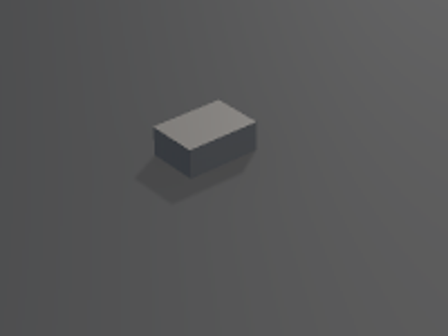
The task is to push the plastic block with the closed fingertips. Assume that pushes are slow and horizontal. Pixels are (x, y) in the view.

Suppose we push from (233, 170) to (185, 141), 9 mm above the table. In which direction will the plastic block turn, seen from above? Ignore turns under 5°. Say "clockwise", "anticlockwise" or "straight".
clockwise
